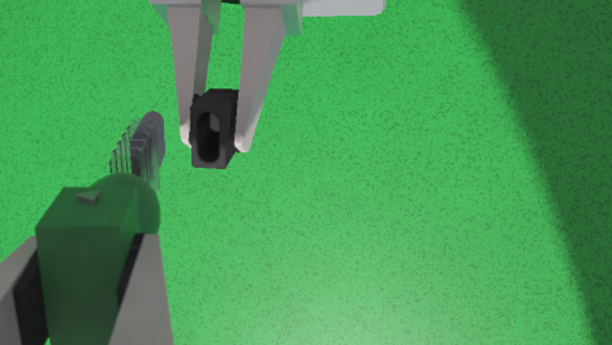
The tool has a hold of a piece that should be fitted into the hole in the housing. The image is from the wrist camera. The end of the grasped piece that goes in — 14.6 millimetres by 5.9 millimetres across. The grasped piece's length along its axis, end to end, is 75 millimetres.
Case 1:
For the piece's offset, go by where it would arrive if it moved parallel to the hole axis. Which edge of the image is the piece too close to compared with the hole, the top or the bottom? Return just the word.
top

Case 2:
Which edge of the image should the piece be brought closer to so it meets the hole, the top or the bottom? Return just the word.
bottom
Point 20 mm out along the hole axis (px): (188, 161)

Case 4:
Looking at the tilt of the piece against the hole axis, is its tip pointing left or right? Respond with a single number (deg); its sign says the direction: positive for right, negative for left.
-11

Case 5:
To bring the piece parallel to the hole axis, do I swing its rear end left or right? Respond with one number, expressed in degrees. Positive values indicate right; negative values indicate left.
-11

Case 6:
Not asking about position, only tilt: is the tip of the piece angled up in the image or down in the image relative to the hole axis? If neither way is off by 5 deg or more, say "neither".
neither
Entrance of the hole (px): (207, 138)
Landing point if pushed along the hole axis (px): (164, 125)
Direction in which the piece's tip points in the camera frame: [-0.01, -0.29, 0.96]
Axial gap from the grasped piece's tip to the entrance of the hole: 9 mm

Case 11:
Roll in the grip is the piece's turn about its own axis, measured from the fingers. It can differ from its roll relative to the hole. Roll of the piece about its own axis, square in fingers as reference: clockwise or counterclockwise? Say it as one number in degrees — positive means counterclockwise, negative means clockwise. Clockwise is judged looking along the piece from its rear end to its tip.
0
